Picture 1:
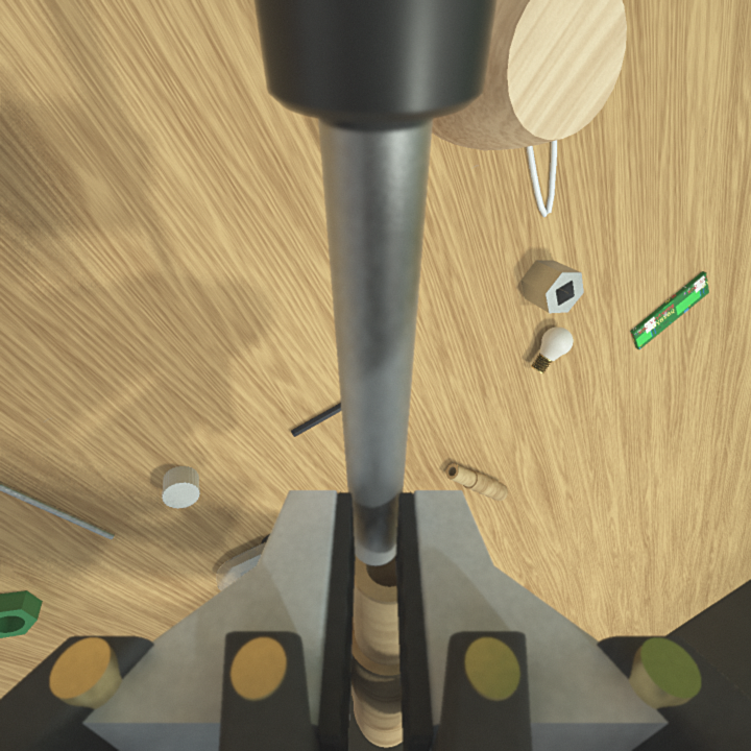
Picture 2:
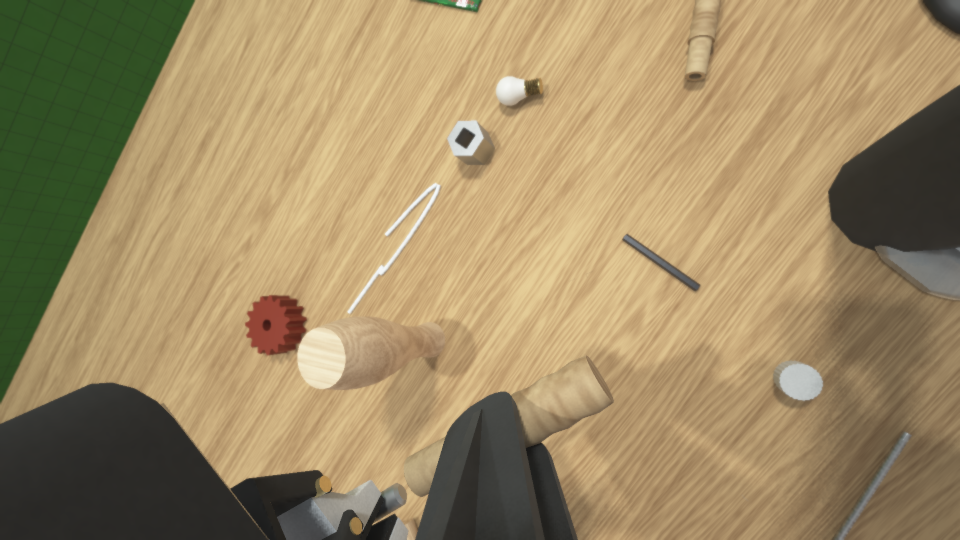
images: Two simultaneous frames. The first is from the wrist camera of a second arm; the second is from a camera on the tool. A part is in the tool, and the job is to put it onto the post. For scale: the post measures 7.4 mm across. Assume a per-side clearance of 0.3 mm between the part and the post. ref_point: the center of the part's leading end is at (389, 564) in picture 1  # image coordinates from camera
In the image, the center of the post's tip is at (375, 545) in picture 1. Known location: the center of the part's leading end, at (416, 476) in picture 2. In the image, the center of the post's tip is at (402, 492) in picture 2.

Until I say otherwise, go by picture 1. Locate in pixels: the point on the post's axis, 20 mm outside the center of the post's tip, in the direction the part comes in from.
(375, 593)
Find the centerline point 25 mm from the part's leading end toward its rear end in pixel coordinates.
(387, 631)
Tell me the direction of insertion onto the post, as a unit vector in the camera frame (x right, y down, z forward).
[0.00, -0.72, -0.69]
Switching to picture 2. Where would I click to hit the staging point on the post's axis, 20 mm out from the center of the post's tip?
(451, 462)
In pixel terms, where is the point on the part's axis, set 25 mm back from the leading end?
(476, 443)
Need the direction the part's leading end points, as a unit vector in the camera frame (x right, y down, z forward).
[-0.82, 0.53, 0.23]
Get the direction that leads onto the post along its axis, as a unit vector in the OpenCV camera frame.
[-0.83, 0.54, 0.10]
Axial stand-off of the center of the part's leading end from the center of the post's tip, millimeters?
7.2 mm
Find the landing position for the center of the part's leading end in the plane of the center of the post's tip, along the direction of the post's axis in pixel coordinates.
(398, 486)
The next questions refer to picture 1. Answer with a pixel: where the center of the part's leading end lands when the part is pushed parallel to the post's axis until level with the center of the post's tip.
(390, 545)
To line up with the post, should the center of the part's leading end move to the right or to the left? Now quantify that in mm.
Left, 2.3 mm
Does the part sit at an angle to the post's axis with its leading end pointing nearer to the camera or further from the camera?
Further
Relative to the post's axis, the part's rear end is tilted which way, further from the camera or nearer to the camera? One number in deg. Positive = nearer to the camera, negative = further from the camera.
7.5
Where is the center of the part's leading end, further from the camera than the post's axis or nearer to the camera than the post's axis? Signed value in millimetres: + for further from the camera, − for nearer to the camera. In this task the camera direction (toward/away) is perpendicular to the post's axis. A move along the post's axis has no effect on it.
0.1
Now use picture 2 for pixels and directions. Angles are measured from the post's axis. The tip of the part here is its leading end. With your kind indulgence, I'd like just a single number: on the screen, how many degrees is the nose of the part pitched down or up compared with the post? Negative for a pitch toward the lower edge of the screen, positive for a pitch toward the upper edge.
+2.8°
